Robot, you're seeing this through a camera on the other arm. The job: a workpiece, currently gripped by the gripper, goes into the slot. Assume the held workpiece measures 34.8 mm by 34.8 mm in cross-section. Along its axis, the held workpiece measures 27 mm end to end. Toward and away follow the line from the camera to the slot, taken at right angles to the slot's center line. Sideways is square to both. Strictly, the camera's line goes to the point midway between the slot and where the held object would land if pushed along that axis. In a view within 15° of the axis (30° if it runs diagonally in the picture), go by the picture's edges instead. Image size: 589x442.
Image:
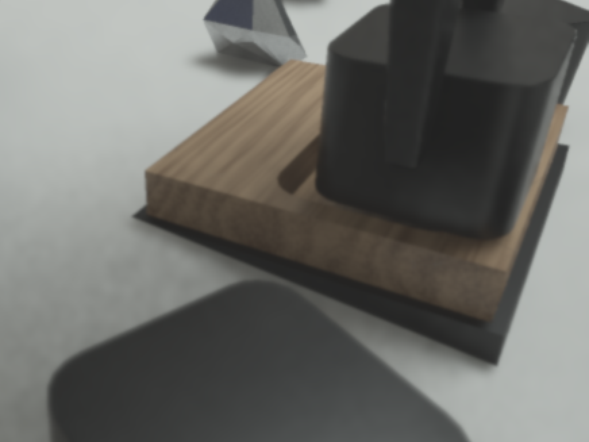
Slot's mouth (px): (387, 170)
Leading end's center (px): (426, 176)
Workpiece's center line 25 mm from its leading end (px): (450, 48)
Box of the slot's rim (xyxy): [264, 118, 503, 240]
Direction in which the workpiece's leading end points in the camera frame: [0.04, 0.84, 0.54]
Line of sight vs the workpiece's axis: 62 degrees
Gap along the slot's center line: 0.9 mm
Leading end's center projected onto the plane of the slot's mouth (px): (425, 181)
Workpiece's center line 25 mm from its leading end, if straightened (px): (450, 48)

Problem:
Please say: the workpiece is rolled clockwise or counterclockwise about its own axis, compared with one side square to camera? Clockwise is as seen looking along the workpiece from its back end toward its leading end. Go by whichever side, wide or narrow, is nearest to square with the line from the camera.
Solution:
Clockwise

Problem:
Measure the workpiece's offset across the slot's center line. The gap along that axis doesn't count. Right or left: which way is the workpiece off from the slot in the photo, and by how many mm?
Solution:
Right, 7.1 mm

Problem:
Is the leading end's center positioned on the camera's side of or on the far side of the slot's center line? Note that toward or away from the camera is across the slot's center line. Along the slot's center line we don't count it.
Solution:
Camera's side

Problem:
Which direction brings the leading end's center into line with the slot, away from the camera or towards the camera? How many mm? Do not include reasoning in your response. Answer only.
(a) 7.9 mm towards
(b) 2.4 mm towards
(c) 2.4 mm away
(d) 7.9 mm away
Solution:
c
